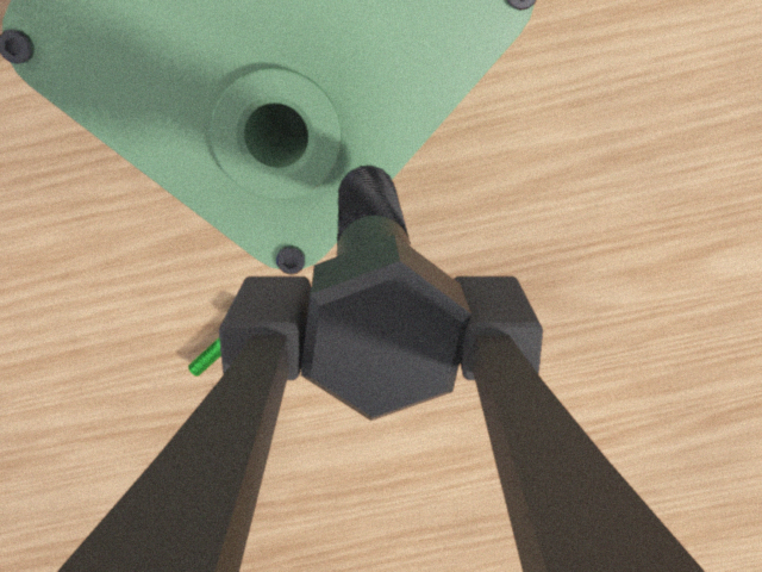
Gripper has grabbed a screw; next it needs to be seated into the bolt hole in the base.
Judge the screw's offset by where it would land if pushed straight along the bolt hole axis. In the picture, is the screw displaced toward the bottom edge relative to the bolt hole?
Yes

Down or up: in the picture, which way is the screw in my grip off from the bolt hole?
down

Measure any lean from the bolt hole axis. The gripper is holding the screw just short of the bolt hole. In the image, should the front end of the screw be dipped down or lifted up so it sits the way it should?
down

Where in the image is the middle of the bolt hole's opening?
(275, 137)

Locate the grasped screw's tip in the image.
(367, 193)

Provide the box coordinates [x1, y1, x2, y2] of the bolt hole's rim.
[242, 103, 308, 169]

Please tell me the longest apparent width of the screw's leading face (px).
57 px

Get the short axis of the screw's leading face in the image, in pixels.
55 px

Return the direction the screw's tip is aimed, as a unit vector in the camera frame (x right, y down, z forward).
[-0.05, -0.41, 0.91]

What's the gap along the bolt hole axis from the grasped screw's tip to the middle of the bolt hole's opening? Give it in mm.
Unclear from nearly end-on: about 5 to 21 mm. A side view would help.

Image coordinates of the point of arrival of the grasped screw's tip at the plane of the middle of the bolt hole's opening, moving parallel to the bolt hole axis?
(367, 182)

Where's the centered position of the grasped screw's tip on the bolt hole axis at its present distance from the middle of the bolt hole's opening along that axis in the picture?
(268, 145)

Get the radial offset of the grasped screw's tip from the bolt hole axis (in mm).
21.4 mm
